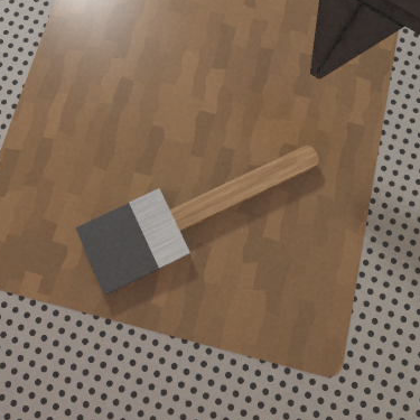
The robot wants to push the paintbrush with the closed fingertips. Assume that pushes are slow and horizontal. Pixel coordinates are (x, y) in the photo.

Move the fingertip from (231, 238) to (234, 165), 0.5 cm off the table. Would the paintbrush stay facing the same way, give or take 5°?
No
